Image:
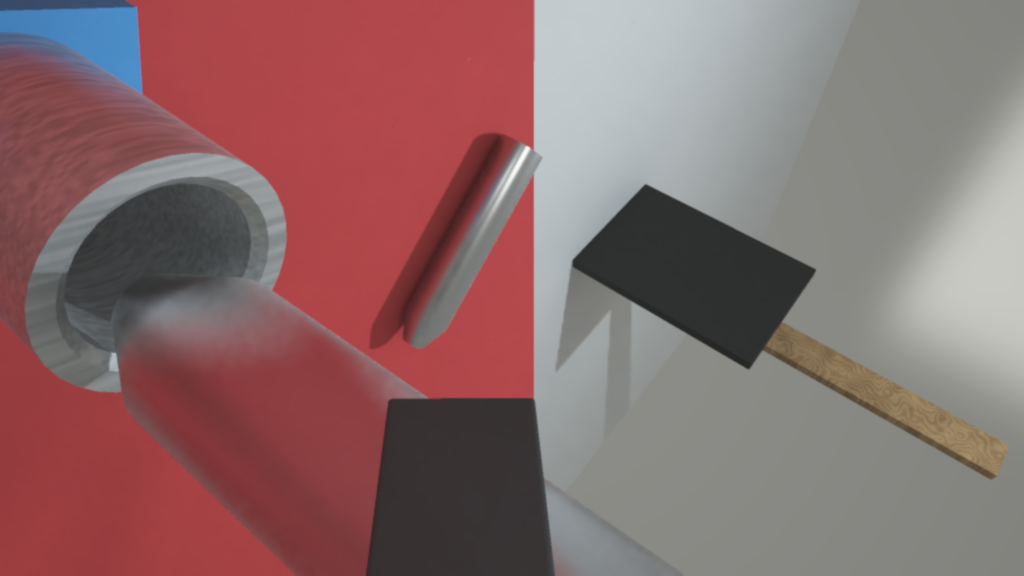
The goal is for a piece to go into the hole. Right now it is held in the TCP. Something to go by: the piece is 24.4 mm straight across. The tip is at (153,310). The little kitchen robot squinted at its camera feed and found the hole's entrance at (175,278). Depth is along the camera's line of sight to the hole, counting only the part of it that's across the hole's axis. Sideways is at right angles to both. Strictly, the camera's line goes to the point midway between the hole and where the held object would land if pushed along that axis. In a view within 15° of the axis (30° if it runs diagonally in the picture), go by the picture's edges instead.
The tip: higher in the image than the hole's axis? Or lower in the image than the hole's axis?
Lower
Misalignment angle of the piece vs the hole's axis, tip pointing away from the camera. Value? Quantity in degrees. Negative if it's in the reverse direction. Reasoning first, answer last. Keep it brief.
If it were straight, the piece would be seen about 46° from end-on
It's seen about 41° from end-on
Its back end leans 46 - 41 = 5° toward the camera, so its tip points away from the camera
=> 5
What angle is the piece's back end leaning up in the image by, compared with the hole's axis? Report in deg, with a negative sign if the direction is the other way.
2
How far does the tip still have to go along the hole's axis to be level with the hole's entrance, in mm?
0.7 mm
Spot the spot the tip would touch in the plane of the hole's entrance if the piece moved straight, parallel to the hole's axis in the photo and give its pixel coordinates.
(151,307)
